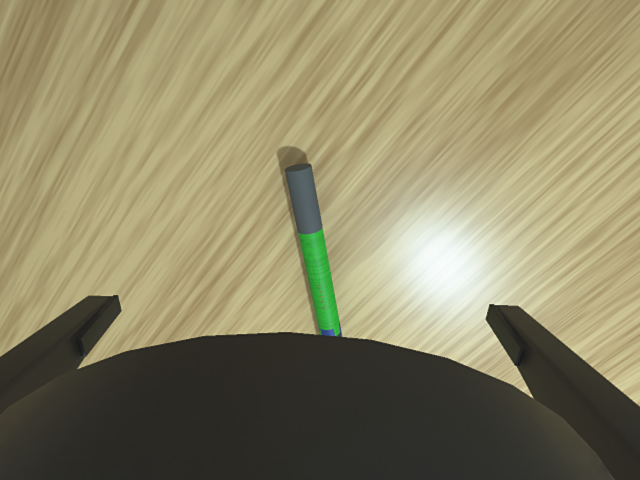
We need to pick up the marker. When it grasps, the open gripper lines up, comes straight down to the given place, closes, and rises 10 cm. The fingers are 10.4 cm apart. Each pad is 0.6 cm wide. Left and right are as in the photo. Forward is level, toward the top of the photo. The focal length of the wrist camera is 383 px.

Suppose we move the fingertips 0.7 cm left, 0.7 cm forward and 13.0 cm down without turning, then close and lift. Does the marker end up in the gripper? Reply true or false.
false
